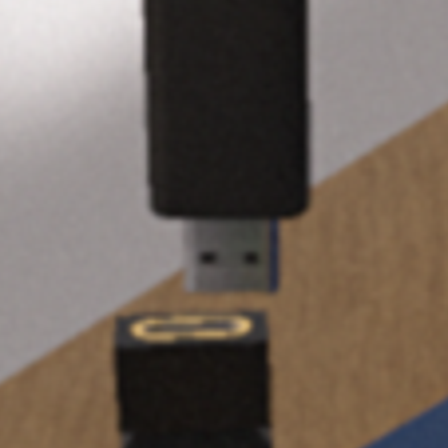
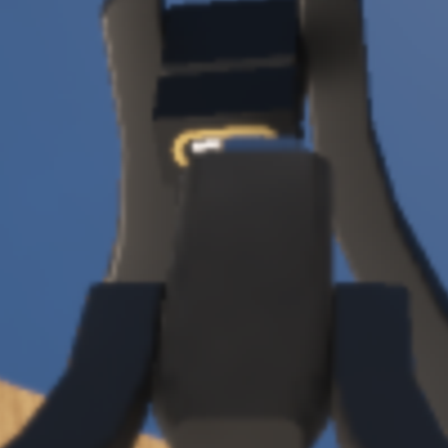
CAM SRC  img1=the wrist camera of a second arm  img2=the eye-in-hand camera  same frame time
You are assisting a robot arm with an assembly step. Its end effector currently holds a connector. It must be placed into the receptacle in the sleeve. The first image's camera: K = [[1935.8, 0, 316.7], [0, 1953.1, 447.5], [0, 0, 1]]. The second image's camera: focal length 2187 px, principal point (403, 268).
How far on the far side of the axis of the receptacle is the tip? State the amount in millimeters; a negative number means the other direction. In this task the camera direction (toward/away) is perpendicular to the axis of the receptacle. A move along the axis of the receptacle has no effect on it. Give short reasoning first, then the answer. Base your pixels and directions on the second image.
The second image: tip at (261, 147), receptacle at (227, 148)
The first image: tip at (232, 291), receptacle at (191, 327)
Let g be the gap along the axis, d the offset away from the second image's camera, and s the offset to the right in the second image
s ≈ 3.3 mm
In the second image it looks -0.4 mm out along the axis: 0.55 g + 0.84 d - 0.01 s = -0.4
In the first image it looks 2.9 mm out along the axis: 0.94 g - 0.34 d - 0.08 s = 2.9
Solving: g = 2.6 mm, d = -2.1 mm
=> -2.1

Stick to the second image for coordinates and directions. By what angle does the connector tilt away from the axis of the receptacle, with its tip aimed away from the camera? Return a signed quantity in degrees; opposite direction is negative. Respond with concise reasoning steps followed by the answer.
If it were straight, the connector would be seen about 33° from end-on
It's seen about 28° from end-on
Its rear end leans 33 - 28 = 5° nearer to the camera, so its tip points further from the camera
=> 5

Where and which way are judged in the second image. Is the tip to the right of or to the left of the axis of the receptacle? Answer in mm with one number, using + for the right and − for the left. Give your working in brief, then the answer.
Tip at (261, 147), receptacle at (227, 148)
Gap along the axis ≈ 2.6 mm
Pushed straight in, it lands at (263, 132)
Its miss has a component of 34.4 px to the right
Scale that way ≈ 10.56 px/mm
Offset = 34.4 / 10.56 = 3.3 mm
=> 3.3

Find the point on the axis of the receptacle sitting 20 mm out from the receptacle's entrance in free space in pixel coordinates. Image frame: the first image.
(179, 98)

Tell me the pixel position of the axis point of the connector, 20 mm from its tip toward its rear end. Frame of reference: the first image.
(226, 57)

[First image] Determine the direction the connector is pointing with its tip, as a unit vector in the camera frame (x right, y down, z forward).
[0.01, 0.95, 0.32]

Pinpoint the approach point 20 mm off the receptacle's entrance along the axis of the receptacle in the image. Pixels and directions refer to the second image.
(214, 273)

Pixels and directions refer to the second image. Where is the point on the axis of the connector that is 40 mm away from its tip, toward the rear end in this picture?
(243, 386)

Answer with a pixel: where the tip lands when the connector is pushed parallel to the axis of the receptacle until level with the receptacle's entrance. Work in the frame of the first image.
(233, 320)

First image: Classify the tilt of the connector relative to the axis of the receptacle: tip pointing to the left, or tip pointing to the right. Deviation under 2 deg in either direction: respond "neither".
neither
